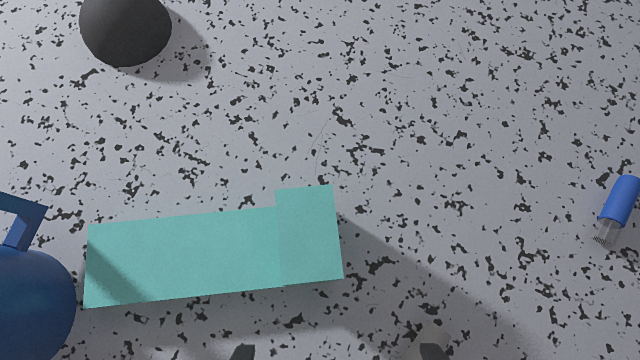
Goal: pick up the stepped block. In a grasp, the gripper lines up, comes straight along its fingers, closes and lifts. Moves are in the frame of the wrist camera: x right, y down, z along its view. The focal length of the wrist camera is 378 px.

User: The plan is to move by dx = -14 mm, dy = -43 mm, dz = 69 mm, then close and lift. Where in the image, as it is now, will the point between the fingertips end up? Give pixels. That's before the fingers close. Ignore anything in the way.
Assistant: [306, 213]

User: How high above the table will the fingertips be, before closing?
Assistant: 41 mm

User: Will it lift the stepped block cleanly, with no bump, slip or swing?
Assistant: Yes

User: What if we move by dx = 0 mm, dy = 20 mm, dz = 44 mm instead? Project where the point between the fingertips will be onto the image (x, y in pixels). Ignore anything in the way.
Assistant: [333, 348]
